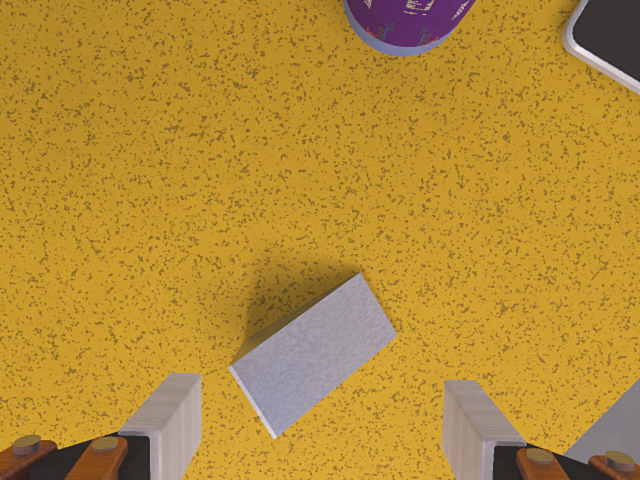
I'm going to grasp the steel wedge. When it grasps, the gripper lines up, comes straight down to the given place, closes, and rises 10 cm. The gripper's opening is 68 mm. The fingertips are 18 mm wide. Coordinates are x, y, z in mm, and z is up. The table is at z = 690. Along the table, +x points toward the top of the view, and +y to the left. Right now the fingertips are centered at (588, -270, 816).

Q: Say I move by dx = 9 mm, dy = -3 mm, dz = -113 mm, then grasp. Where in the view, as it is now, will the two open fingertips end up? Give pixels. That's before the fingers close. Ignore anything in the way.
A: (265, 294) and (393, 297)

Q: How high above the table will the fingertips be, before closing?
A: 13 mm

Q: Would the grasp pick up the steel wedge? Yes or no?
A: No

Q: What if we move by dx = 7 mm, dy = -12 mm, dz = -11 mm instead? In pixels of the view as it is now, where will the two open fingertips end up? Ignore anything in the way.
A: (248, 371) and (471, 377)

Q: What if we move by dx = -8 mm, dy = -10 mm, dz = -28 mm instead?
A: (253, 394) and (450, 399)

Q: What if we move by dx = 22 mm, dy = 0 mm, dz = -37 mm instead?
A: (228, 303) and (417, 307)

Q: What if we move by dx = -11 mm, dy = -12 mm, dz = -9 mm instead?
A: (248, 429) and (472, 435)

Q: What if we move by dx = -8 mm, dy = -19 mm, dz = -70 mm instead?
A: (288, 352) and (443, 355)

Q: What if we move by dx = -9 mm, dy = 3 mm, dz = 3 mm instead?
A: (189, 444) and (435, 451)

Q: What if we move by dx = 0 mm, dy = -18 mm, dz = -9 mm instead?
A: (269, 394) and (493, 400)

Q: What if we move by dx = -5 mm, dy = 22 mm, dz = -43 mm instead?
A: (175, 367) and (354, 372)
